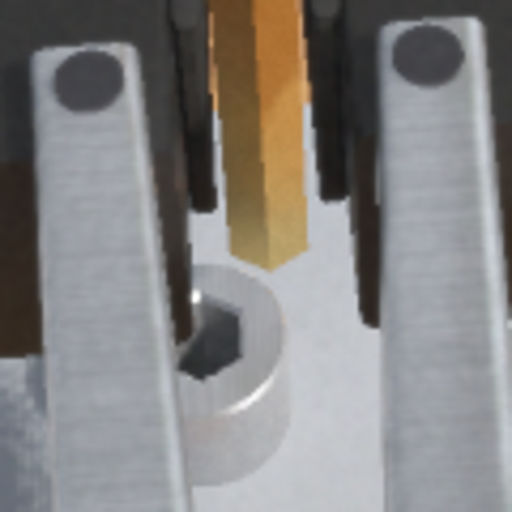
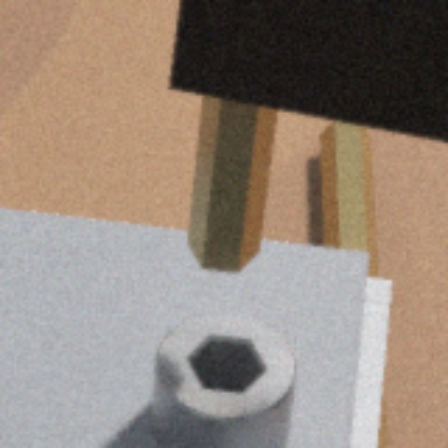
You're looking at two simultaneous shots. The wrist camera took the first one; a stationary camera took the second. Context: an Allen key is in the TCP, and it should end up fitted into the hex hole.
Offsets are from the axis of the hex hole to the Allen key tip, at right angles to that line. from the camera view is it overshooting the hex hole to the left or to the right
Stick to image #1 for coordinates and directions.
to the right
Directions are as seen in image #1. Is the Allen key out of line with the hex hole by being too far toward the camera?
No
